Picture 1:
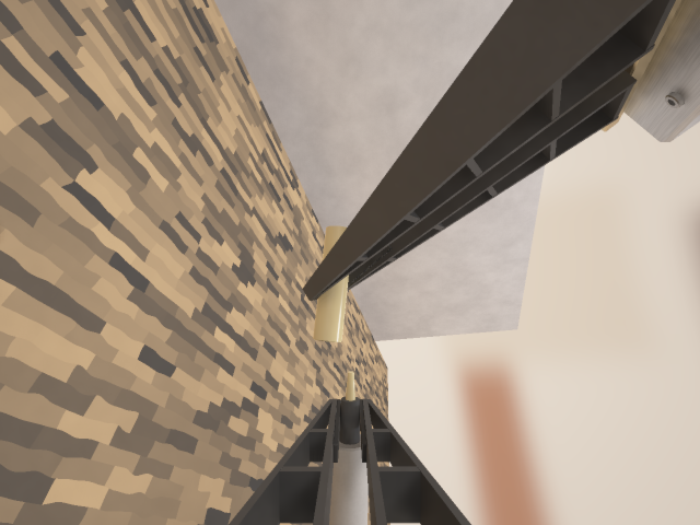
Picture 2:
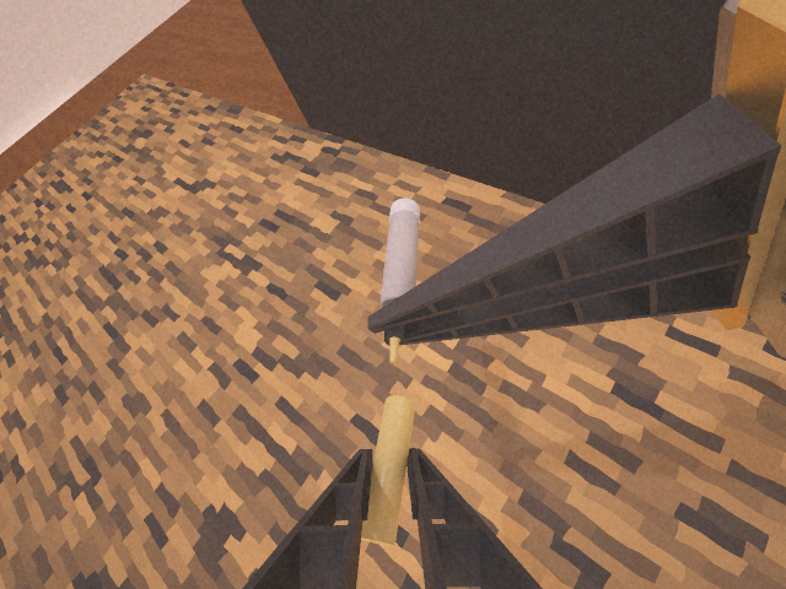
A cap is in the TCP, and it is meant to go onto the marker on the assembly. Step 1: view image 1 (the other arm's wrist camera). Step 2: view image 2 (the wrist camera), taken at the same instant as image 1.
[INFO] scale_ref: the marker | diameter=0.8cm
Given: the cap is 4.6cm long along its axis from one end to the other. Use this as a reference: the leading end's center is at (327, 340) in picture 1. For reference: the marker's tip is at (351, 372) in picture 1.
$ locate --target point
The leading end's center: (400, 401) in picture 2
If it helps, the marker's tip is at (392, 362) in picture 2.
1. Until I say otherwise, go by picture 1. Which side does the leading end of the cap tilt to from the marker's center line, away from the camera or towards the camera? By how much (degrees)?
towards, 4.1°
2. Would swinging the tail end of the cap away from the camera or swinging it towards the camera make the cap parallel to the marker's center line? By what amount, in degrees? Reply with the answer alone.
towards, 4.1°
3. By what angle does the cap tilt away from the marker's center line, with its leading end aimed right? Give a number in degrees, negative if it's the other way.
-4.7
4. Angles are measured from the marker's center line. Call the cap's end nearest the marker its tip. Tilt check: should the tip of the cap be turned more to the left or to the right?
right
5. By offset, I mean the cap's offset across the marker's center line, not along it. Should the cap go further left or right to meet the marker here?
right
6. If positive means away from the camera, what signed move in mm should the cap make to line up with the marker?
-1 mm
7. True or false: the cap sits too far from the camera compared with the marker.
True
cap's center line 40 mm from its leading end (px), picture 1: (338, 243)
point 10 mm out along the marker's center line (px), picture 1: (351, 346)
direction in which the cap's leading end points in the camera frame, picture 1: [-0.10, 0.98, -0.16]
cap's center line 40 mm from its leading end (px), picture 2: (380, 520)
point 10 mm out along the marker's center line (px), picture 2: (390, 387)
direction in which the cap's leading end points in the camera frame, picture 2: [0.18, -0.78, 0.60]
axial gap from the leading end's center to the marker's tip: 0.012 m
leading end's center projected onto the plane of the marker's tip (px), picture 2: (402, 373)
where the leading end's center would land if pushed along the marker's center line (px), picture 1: (326, 370)
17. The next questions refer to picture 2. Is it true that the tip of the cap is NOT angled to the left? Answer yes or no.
yes
